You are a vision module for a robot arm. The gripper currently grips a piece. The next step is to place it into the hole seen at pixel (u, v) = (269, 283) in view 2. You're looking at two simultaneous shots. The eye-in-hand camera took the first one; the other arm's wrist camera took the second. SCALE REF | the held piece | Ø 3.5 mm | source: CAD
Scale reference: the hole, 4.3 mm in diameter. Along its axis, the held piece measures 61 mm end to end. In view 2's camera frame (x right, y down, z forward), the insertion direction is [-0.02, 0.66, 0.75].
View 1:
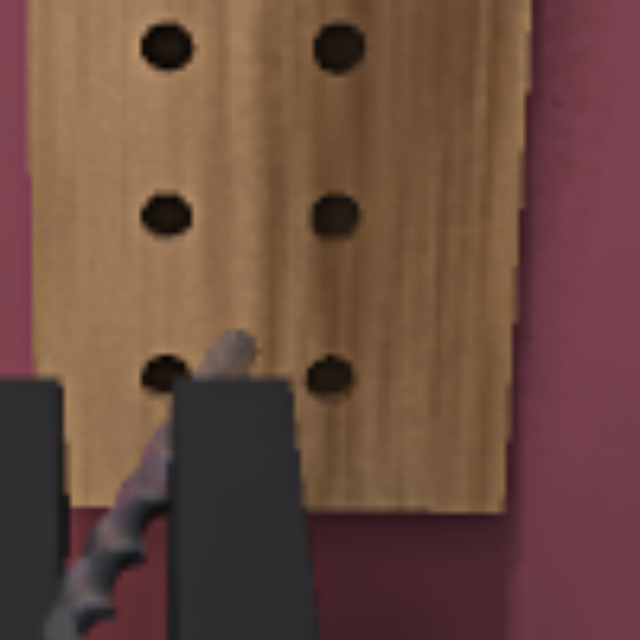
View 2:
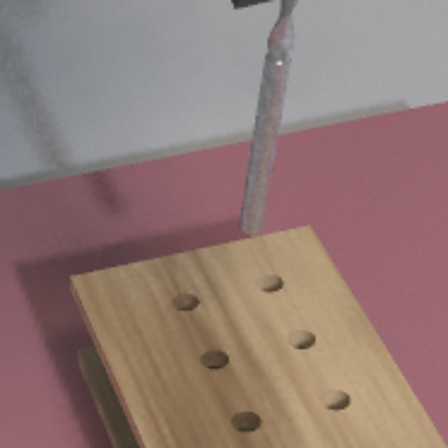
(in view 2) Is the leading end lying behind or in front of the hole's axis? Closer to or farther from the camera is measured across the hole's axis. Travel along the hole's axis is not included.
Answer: in front
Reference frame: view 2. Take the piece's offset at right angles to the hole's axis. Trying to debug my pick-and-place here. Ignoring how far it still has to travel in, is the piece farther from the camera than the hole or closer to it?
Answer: Closer
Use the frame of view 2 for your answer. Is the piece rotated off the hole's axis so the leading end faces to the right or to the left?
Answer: left
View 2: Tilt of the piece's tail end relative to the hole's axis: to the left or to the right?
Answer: right
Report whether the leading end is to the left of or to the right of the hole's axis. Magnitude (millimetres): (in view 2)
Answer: 3.1 mm left
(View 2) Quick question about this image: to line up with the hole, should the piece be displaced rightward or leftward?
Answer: It should be displaced rightward.
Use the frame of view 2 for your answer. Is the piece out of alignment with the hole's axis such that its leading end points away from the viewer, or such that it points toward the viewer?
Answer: toward
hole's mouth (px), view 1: (166, 378)
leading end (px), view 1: (235, 350)
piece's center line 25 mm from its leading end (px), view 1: (182, 439)
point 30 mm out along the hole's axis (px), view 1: (151, 481)
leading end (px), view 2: (250, 228)
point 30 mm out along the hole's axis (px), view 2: (274, 117)
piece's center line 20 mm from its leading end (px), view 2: (270, 105)
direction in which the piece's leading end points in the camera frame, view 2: [-0.14, 0.70, 0.71]
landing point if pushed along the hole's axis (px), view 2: (248, 317)
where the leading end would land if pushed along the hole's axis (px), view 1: (236, 304)
